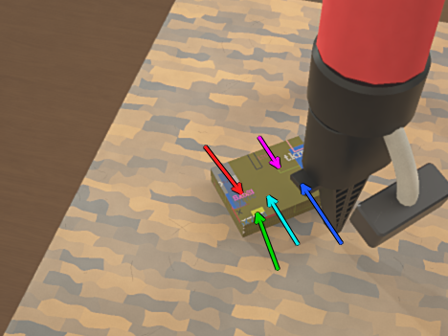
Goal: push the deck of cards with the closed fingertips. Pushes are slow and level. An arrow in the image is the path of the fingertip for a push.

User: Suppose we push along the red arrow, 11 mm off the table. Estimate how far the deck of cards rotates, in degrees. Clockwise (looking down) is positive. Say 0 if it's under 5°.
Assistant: -29
